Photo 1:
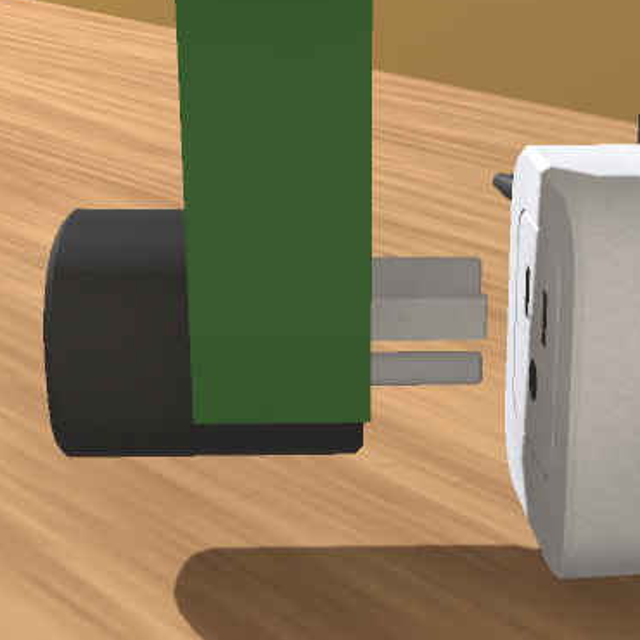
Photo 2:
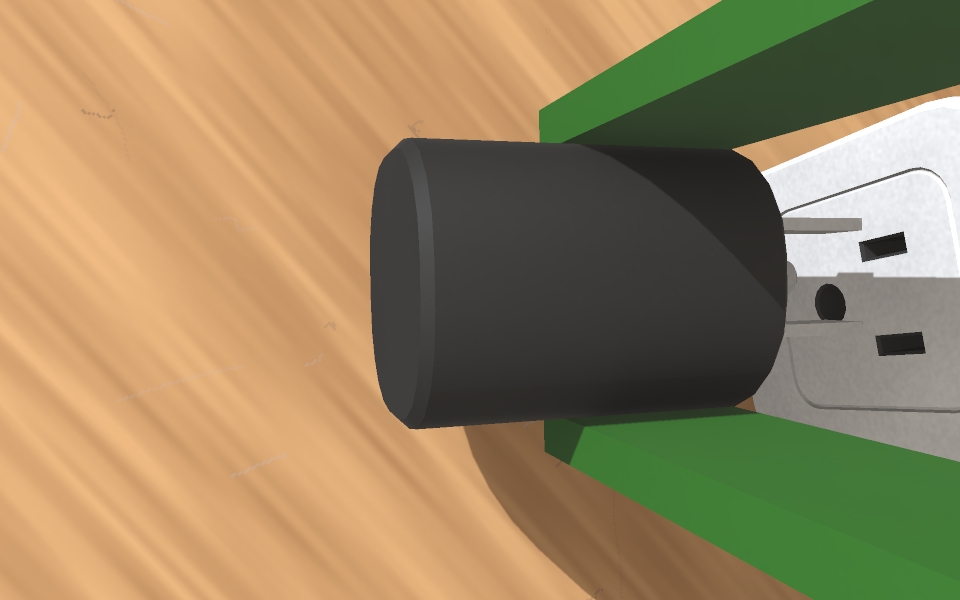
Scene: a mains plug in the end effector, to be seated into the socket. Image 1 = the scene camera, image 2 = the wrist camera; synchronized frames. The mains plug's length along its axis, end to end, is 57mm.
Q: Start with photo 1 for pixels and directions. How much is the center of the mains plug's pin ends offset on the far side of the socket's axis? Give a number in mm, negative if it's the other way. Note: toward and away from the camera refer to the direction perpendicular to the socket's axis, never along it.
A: 3.5

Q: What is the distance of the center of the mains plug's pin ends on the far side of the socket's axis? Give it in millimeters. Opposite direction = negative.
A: 3.5

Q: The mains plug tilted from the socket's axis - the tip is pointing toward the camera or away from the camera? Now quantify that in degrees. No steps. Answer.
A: Toward, 5°

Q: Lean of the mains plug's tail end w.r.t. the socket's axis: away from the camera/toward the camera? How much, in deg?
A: Away, 5°

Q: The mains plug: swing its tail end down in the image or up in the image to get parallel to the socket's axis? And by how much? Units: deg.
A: Down, 1°

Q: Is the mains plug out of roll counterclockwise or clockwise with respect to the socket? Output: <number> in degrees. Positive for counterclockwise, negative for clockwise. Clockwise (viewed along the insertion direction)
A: -7

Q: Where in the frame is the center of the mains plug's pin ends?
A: [483, 330]

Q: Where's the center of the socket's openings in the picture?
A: [534, 340]

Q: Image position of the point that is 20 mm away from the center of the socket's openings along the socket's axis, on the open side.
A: [391, 344]

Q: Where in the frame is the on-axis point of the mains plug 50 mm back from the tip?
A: [120, 332]

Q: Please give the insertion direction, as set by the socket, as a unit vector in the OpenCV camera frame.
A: [0.98, -0.01, 0.19]

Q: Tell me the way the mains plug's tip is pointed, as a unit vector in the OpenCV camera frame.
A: [0.99, 0.00, 0.11]

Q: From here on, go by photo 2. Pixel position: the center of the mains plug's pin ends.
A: [817, 276]

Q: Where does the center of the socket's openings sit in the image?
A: [861, 300]

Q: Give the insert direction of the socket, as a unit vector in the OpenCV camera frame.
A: [0.95, -0.11, 0.30]

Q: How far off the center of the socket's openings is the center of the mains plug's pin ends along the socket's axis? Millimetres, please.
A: 6.7 mm

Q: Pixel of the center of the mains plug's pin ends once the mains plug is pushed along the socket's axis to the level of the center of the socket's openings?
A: [857, 271]

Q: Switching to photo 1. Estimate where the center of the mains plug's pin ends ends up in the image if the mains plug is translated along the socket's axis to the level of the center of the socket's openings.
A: [529, 329]
